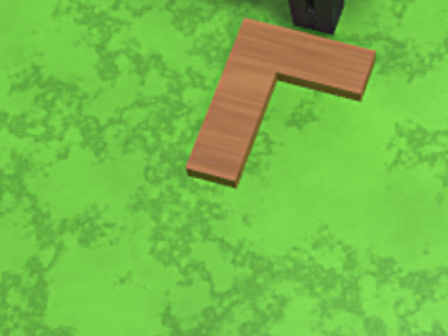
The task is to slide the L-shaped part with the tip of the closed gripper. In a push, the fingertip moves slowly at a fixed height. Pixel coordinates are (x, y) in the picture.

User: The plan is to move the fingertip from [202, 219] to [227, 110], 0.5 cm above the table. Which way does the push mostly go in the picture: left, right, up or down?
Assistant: up

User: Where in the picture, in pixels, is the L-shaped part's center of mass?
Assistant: [269, 89]

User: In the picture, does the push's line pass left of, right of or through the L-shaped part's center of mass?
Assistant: Left of it

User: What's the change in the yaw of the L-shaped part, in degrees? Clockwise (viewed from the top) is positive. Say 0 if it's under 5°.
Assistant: 8
